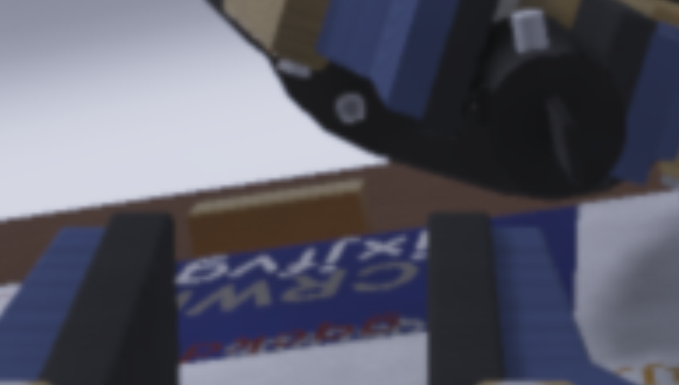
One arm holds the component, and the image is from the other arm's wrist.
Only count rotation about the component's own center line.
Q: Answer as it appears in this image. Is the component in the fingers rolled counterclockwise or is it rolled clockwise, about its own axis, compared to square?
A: counterclockwise
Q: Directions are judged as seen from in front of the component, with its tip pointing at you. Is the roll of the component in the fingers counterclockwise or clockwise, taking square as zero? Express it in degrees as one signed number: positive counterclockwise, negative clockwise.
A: 27
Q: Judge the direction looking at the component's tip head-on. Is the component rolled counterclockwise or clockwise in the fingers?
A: counterclockwise
